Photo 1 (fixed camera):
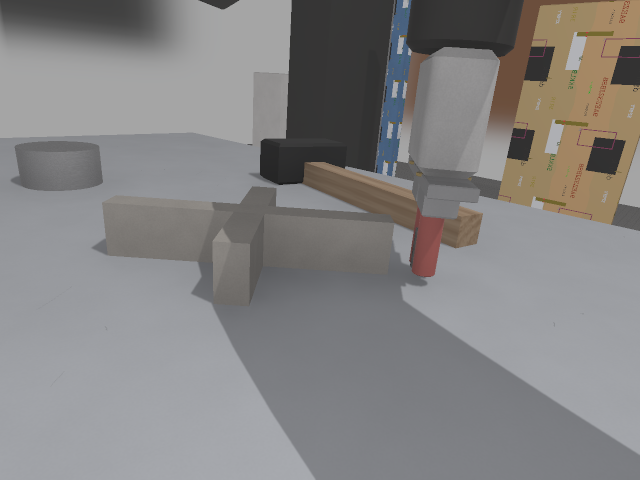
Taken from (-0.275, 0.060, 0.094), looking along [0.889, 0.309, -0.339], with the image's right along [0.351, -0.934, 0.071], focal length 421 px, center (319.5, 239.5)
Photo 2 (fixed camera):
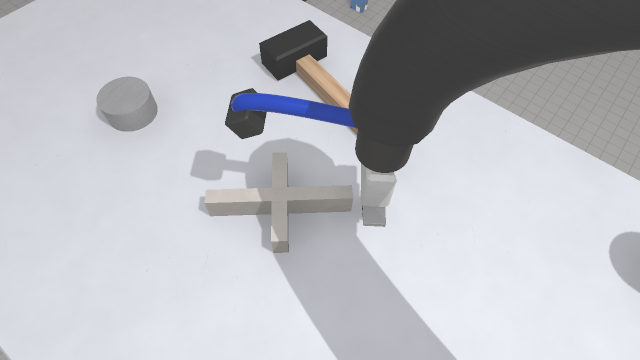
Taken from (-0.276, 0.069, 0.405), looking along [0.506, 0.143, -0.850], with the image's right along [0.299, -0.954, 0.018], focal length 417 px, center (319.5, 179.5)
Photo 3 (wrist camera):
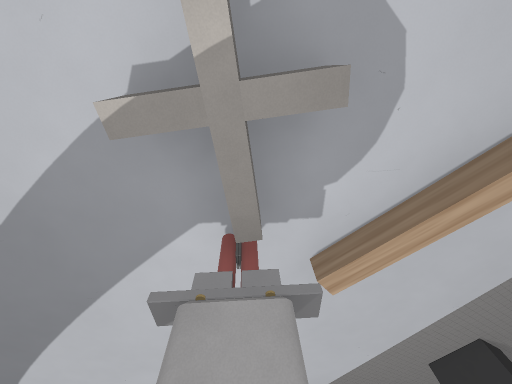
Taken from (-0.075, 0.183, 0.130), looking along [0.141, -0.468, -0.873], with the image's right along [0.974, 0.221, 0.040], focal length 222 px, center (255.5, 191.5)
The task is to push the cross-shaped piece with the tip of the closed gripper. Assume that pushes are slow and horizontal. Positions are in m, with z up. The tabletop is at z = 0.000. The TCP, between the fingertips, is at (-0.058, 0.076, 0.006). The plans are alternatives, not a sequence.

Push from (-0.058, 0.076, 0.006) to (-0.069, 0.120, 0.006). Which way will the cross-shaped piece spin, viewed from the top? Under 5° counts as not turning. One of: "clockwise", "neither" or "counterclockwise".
neither

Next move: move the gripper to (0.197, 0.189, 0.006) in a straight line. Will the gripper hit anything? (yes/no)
yes

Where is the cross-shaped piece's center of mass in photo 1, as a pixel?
(251, 234)

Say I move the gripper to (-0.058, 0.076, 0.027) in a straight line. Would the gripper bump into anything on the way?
No

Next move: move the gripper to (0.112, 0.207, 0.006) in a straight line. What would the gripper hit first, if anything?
The mallet

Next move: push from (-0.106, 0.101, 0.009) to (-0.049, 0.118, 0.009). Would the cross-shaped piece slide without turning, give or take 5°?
No
